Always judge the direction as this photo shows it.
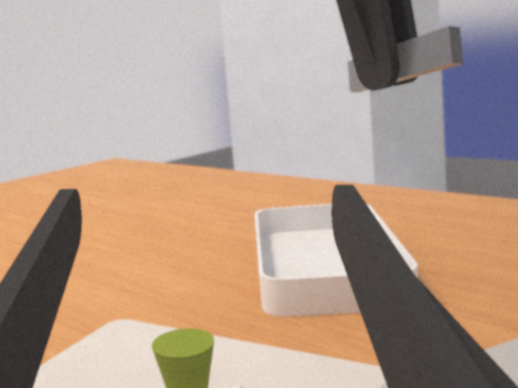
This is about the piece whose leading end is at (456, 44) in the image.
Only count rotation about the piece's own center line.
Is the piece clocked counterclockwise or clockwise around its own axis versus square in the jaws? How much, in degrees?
12° clockwise

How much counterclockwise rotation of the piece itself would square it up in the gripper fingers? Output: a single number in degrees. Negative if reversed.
12
